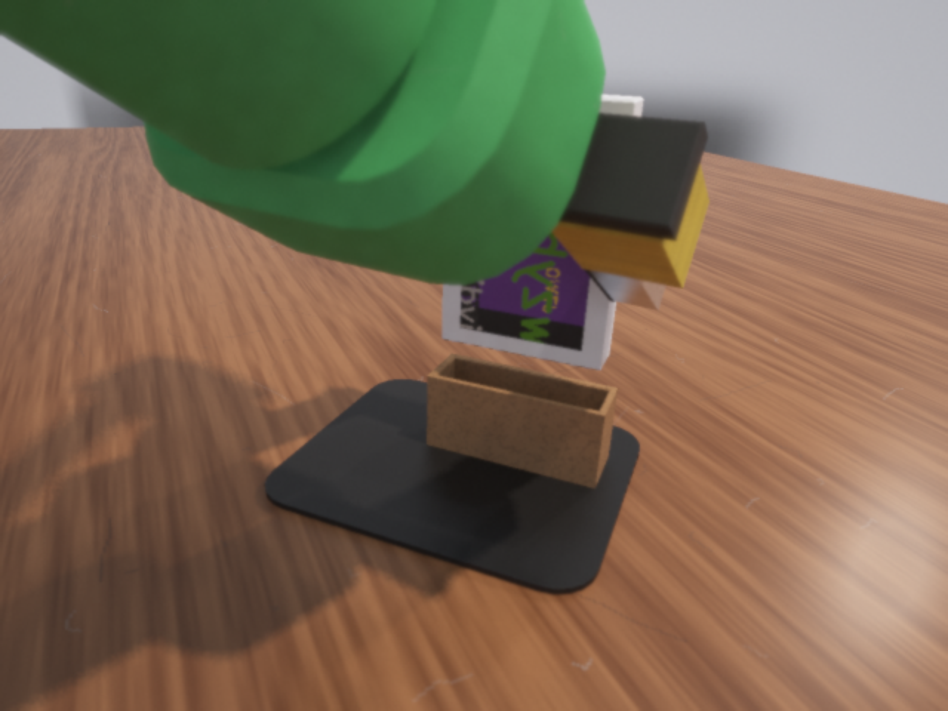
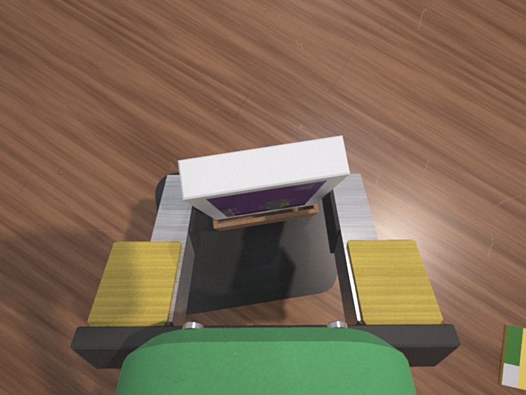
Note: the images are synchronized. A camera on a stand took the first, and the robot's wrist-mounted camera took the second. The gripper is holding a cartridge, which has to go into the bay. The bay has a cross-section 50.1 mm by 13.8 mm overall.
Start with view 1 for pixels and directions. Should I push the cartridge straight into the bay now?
Yes. It's lined up and straight, so push it straight in.
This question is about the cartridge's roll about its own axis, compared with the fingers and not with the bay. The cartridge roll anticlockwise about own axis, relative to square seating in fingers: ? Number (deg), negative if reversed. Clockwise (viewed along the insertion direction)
8
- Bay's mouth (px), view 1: (522, 381)
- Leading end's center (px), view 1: (524, 347)
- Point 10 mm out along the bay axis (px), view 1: (524, 351)
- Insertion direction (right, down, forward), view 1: [-0.04, 0.90, 0.43]
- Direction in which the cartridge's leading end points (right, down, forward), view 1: [-0.04, 0.90, 0.43]
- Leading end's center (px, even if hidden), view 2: (263, 200)
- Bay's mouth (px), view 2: (263, 202)
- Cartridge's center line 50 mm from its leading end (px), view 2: (263, 180)
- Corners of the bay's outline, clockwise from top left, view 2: (214, 197), (309, 182), (314, 208), (217, 223)
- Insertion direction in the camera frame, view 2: [0.00, 0.15, 0.99]
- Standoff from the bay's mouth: 11.5 mm
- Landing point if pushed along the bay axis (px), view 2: (264, 203)
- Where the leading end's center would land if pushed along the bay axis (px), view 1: (521, 382)
